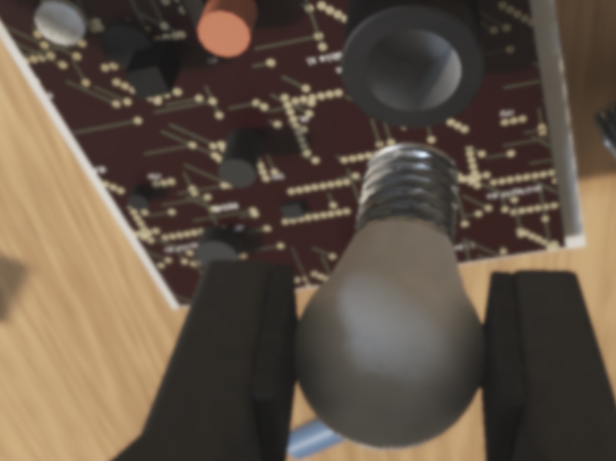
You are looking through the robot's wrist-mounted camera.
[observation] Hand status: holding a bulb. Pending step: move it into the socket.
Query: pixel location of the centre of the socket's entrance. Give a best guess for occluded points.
(412, 71)

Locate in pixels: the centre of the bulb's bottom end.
(413, 171)

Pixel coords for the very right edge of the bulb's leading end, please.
(458, 175)

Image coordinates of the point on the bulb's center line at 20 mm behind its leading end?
(395, 310)

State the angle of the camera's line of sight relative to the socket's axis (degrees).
33.2

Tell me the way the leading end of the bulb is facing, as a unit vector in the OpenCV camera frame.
[0.10, -0.79, 0.60]

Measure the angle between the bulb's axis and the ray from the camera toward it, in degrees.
50.7

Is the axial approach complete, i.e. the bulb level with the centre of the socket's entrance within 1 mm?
no

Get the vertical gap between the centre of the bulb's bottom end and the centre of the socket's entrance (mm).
14.0

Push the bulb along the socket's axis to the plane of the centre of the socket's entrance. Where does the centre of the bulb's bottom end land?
(413, 106)

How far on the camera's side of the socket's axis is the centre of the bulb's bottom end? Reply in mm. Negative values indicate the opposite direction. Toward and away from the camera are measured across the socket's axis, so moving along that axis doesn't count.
-5.6

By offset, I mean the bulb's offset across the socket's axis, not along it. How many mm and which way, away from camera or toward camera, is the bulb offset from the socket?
5.6 mm away from the camera.

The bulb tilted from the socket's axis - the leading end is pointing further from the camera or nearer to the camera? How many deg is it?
10.6 degrees nearer

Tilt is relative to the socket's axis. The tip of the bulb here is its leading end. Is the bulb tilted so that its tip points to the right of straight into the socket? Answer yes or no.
yes

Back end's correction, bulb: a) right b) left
a

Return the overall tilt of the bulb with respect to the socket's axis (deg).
11.9
